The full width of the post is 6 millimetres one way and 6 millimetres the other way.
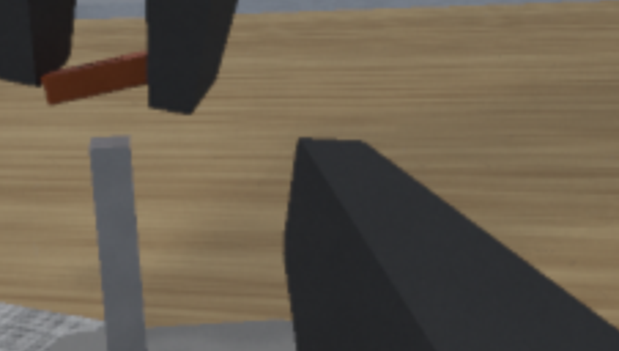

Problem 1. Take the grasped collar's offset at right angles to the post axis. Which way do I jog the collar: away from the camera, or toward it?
toward

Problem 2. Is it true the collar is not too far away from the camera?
No

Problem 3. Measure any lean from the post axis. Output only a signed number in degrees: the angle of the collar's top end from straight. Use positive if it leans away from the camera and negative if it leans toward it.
9

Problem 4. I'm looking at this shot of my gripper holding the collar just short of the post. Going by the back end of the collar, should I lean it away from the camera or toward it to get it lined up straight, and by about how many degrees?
Toward the camera, 9°

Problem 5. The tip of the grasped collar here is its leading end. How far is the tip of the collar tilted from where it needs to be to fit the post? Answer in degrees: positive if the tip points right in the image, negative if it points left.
+8°

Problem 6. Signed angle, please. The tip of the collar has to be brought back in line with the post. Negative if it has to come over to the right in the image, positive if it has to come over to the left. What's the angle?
8°

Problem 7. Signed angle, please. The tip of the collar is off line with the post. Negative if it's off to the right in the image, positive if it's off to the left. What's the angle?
-8°
